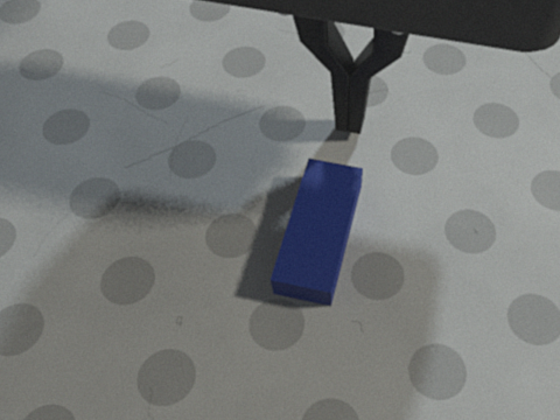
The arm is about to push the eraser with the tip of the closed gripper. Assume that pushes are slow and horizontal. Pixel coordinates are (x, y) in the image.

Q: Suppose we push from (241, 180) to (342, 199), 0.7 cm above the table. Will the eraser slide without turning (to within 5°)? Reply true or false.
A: false

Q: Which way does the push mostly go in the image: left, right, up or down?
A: right
